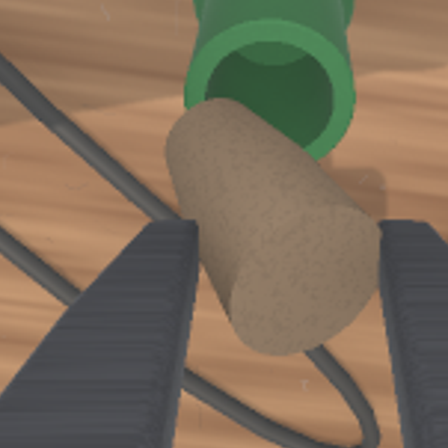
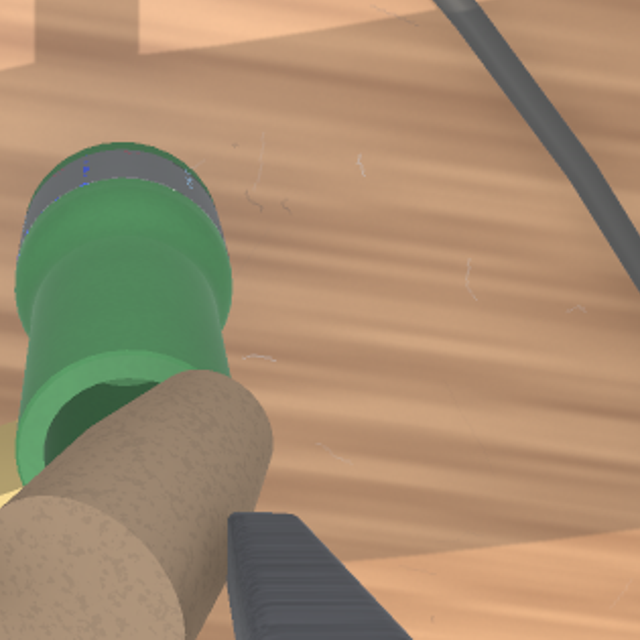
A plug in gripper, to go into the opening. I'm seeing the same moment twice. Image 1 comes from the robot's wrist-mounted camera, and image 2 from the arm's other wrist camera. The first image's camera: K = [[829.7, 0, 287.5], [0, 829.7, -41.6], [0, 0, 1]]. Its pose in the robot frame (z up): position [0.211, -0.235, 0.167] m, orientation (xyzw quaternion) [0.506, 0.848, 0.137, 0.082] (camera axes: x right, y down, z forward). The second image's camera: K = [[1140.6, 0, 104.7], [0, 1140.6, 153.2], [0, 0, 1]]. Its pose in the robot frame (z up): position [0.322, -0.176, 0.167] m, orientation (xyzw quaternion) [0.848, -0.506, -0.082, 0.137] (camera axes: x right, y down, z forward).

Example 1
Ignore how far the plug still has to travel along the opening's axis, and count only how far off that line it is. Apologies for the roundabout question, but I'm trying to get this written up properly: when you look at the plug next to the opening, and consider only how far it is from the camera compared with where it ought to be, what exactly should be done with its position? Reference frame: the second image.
Move it farther from the camera
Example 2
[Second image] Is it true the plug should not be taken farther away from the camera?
No
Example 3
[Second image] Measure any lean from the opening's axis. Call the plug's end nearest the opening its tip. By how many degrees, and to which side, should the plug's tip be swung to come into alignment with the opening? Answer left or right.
25.4 degrees, left
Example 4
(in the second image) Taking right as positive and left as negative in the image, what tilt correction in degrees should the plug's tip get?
-25.4°
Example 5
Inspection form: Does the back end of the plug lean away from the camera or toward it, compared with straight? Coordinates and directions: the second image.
The back end leans 5.2° toward the camera.
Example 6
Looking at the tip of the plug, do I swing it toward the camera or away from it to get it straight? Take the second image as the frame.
Toward
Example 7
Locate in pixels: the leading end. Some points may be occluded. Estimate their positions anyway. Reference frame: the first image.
[211, 141]
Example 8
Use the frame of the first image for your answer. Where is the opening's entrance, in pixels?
[269, 100]
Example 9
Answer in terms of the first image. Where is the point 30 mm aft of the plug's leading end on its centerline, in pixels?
[308, 279]
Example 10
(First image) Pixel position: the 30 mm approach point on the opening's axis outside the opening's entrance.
[263, 232]
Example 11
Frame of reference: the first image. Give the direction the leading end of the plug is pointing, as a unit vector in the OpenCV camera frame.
[-0.44, -0.32, 0.84]
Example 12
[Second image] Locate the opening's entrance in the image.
[129, 454]
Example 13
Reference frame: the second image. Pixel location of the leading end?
[209, 430]
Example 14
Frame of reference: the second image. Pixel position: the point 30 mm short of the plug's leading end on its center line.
[76, 601]
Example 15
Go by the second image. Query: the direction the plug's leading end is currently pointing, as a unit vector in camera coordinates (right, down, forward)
[0.44, -0.25, 0.87]
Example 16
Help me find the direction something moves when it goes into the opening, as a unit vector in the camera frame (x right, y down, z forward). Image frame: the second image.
[0.00, -0.31, 0.95]
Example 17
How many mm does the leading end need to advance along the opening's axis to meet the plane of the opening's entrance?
3 mm
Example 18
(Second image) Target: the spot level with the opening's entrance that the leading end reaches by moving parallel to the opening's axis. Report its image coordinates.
[207, 414]
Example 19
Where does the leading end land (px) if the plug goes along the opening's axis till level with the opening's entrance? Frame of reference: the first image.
[213, 130]
